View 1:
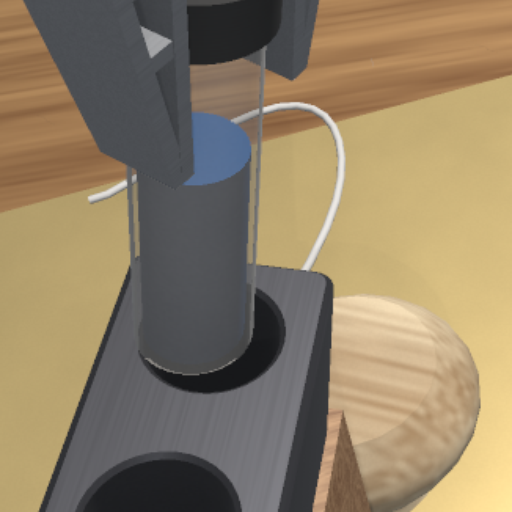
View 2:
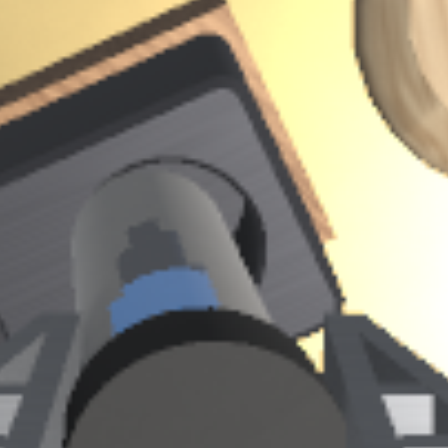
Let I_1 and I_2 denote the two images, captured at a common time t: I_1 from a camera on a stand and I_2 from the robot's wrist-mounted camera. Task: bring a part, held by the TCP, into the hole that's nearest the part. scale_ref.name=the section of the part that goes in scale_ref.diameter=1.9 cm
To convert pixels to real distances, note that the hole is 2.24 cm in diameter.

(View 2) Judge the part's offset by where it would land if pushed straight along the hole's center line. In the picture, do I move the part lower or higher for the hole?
Move it lower in the picture.
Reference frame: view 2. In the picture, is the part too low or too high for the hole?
It's too high in the picture.
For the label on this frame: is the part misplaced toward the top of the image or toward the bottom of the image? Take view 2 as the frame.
Top
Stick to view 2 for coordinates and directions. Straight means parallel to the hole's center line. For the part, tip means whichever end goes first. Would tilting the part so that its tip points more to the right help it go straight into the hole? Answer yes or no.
yes
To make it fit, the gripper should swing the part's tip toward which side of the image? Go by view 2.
Right
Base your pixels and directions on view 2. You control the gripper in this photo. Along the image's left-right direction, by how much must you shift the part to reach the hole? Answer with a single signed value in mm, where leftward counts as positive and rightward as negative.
-2.6 mm
